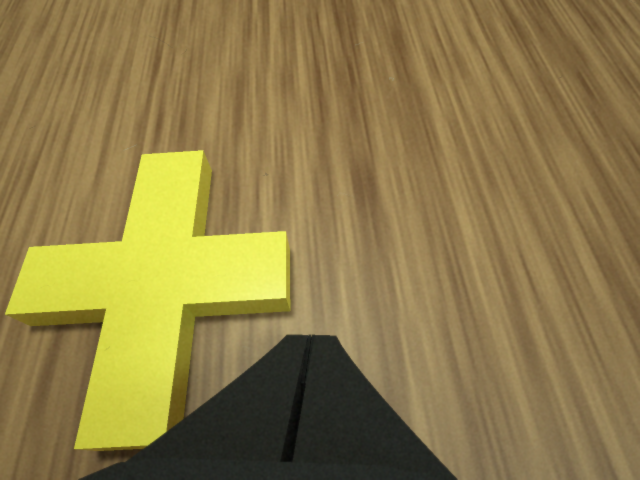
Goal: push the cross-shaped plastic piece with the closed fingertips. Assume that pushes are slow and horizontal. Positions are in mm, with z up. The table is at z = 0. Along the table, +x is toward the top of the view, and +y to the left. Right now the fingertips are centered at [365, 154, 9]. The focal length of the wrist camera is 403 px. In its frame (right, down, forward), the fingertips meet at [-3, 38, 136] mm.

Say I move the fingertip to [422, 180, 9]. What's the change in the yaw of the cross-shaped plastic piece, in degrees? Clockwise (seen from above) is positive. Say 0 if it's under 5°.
-37
